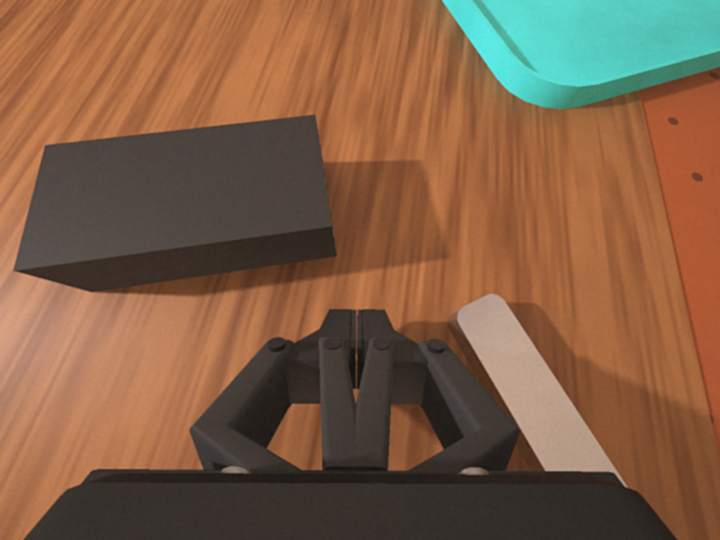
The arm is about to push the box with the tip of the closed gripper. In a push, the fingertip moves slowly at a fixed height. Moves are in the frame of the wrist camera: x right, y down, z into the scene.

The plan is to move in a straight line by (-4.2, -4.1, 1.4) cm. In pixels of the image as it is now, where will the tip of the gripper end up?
(253, 220)

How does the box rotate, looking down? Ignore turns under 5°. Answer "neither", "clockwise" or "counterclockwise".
counterclockwise
